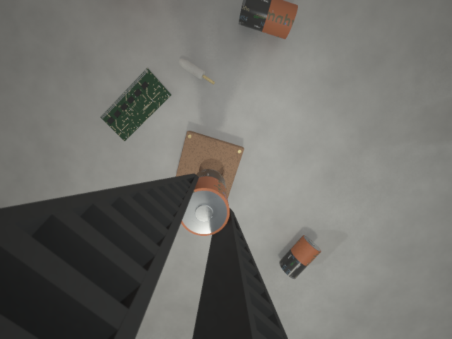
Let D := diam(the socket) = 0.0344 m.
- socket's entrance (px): (211, 170)
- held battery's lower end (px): (208, 185)
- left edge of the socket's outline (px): (199, 170)
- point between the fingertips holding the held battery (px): (207, 199)
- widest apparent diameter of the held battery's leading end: 34 px
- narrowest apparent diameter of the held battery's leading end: 32 px
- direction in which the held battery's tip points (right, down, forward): [-0.05, -0.18, 0.98]
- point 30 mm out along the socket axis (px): (209, 177)

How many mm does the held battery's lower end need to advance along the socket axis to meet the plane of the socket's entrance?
Can't tell exactly at this size: roughly 67 to 93 mm. A closer look would help.
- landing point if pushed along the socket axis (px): (214, 166)

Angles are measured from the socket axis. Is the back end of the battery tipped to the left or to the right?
right

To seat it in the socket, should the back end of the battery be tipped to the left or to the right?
left

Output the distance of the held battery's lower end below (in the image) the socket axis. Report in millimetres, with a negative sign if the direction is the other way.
-6.2

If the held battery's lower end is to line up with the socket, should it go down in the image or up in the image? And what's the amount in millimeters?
down, 6.2 mm

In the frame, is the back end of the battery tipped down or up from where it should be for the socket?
up

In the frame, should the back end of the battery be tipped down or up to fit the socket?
down
